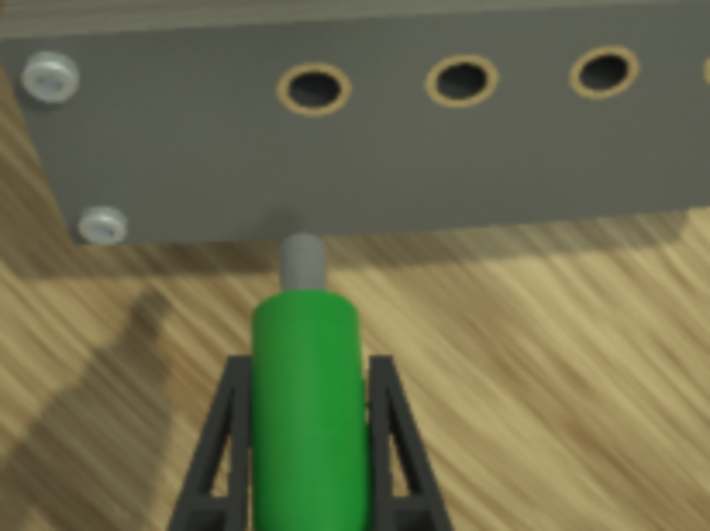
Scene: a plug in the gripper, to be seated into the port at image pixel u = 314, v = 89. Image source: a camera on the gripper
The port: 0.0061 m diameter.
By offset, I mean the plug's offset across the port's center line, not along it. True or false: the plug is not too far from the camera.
False
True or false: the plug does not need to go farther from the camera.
True
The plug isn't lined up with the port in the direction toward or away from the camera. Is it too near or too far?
Too far
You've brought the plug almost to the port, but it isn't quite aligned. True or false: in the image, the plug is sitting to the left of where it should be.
True
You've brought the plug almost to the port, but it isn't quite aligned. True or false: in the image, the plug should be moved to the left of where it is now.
False
